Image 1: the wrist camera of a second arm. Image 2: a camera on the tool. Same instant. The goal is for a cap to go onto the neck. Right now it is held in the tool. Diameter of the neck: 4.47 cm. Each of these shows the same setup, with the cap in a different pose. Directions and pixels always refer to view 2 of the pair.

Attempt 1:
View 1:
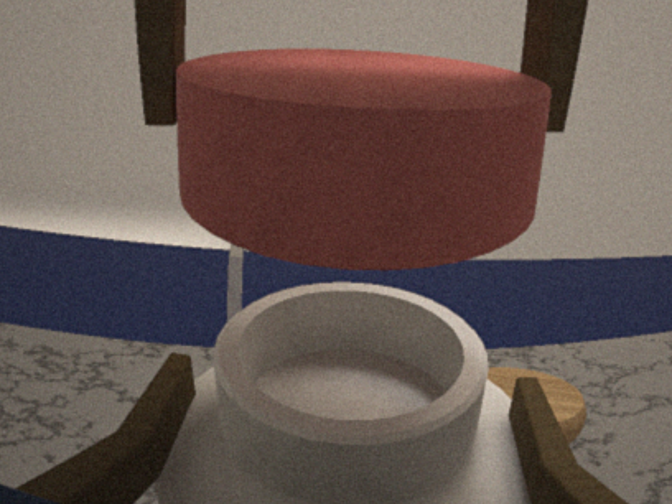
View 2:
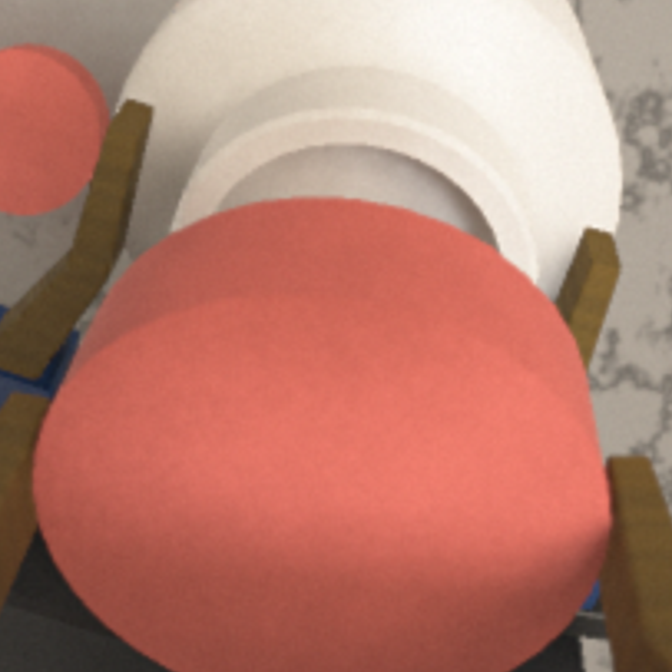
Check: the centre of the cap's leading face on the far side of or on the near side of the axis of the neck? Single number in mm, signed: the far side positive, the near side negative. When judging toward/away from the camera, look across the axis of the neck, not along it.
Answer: 0.0
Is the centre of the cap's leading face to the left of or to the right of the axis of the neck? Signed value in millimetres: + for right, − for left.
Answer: 0.0
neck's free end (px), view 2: [350, 282]
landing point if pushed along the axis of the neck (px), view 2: [350, 282]

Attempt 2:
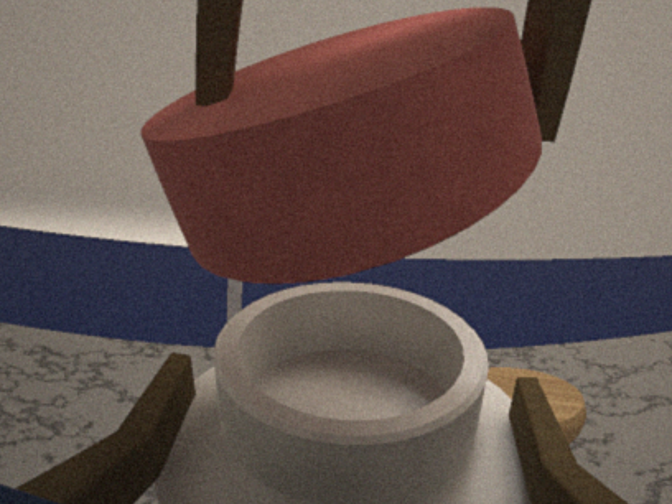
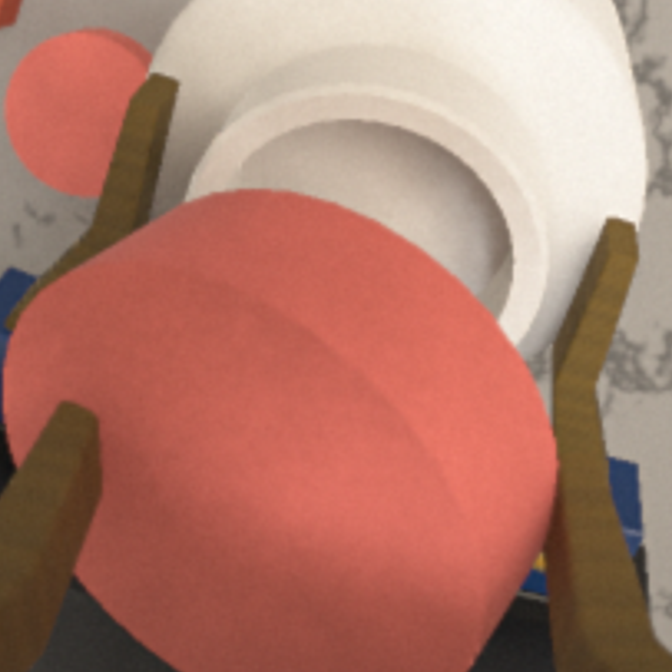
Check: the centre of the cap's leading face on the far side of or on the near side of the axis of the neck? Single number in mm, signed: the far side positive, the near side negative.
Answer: 2.3
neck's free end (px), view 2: [360, 260]
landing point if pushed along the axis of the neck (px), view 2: [358, 276]
